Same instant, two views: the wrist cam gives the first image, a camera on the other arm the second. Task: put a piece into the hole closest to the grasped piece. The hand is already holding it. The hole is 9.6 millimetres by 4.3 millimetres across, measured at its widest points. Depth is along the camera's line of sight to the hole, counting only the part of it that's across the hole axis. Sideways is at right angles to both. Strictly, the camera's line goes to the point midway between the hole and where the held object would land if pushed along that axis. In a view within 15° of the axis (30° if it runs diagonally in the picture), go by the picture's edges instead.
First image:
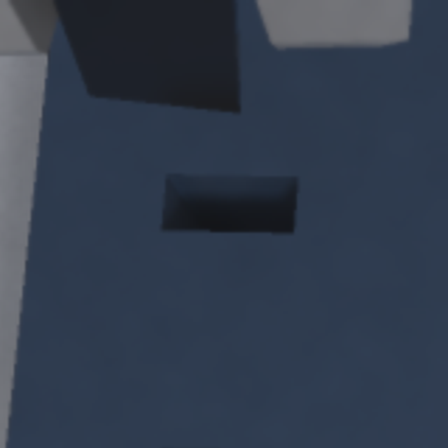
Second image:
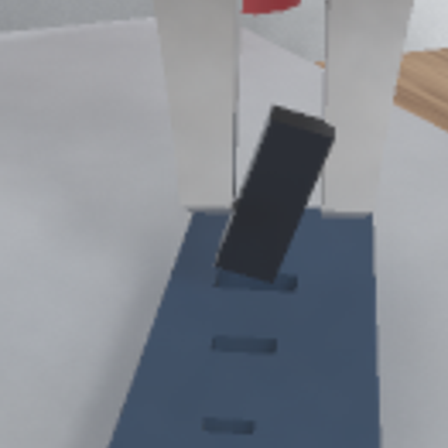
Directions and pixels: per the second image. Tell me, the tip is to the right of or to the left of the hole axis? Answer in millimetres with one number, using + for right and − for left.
-0.1
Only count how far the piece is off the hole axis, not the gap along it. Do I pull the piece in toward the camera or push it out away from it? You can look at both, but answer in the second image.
Pull it in toward the camera, 1.7 mm.
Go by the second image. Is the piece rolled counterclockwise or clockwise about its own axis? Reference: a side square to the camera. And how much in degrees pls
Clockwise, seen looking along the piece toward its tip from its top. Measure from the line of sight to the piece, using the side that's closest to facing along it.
Counterclockwise, 9 degrees
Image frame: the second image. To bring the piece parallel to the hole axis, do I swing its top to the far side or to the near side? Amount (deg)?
Far side, 15 degrees
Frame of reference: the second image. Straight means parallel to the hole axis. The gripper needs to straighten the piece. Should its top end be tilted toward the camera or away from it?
away
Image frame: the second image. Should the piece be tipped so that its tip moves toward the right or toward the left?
Its tip should move toward the right.
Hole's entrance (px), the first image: (229, 203)
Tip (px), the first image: (165, 74)
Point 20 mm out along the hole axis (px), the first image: (110, 9)
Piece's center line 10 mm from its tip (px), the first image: (151, 4)
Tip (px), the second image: (244, 267)
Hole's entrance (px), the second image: (244, 344)
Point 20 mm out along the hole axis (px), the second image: (245, 220)
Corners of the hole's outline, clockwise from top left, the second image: (213, 335), (277, 339), (275, 354), (209, 350)
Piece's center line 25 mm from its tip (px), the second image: (299, 132)
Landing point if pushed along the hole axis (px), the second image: (243, 338)
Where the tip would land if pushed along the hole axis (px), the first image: (228, 180)
